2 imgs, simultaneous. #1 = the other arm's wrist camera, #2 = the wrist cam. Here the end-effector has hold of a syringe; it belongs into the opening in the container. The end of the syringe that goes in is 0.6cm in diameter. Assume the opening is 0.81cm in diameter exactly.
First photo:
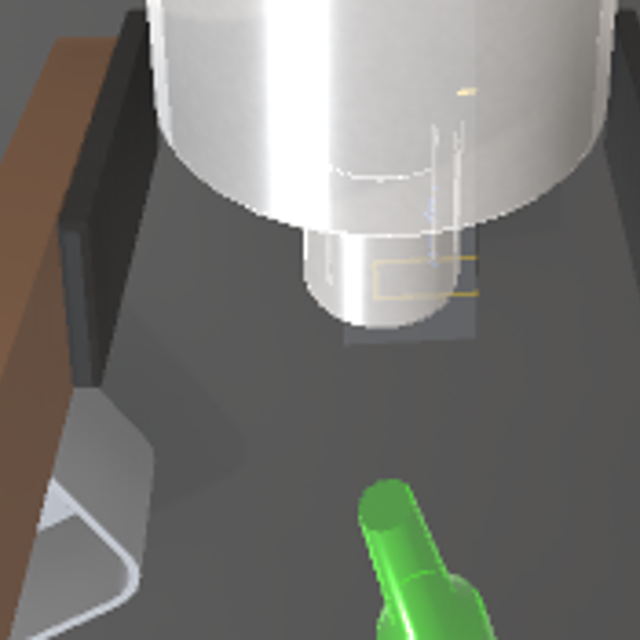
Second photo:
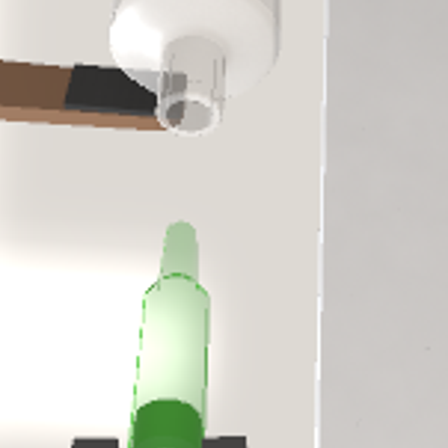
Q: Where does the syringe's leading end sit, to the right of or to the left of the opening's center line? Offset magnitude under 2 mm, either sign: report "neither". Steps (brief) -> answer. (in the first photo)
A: Tip at [385, 505], opening at [381, 273]
Gap along the axis ≈ 25.1 mm
Pushed straight in, it lands at [385, 273]
Its miss has a component of 4.4 px to the right
Scale that way ≈ 13.25 px/mm
Offset = 4.4 / 13.25 = 0.3 mm
Answer: neither

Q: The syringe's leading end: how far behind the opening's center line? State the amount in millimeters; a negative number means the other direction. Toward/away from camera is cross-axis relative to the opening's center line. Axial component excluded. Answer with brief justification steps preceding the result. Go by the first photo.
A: The first photo: tip at [385, 505], opening at [381, 273]
The second photo: tip at [181, 233], opening at [189, 116]
Let g be the gap along the axis, d the offset away from the first photo's camera, and s the offset to the right in the first photo
s ≈ 0.3 mm
In the first photo it looks 18.1 mm out along the axis: 0.72 g - 0.69 d = 18.1
In the second photo it looks 0.0 mm across the axis (right is positive): 1.0 d - 0.06 s = 0.0
Solving: g = 25.2 mm, d = 0.0 mm
Answer: 0.0
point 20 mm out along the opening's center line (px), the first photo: [381, 461]
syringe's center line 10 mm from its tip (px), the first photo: [414, 582]
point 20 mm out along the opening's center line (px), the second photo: [183, 208]
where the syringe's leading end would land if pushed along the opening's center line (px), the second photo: [189, 114]
